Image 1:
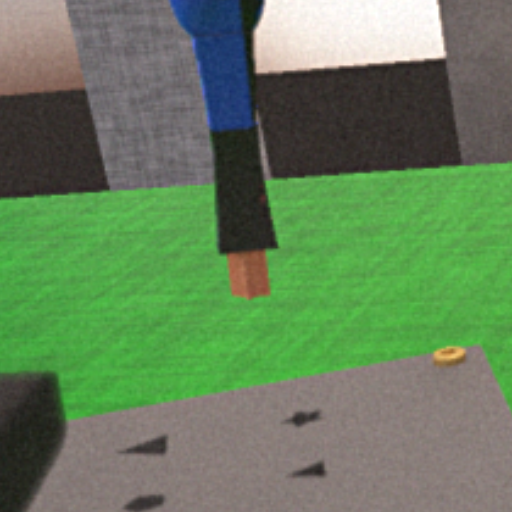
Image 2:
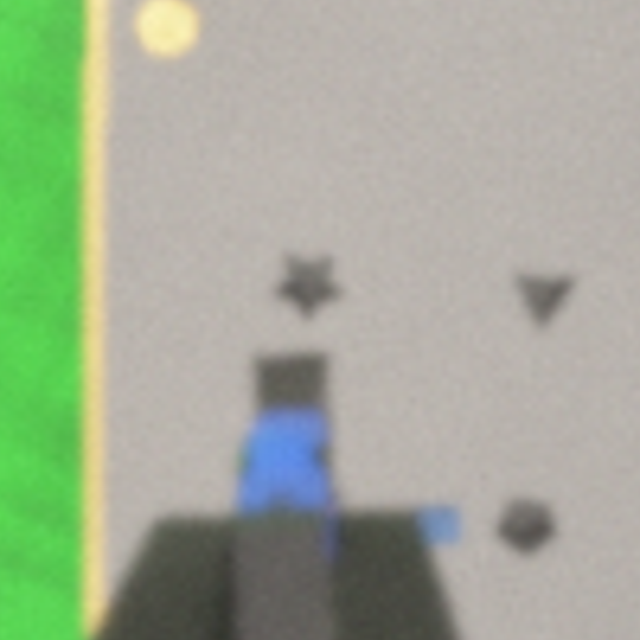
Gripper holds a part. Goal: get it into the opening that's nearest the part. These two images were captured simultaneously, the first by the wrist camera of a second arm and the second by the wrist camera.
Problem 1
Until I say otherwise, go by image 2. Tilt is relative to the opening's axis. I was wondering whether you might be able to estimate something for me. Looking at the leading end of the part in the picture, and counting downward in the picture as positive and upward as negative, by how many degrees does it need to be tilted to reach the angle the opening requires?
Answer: -5°
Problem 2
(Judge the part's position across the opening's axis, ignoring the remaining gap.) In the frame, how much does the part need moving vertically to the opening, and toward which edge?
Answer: 3.5 mm, toward the top edge
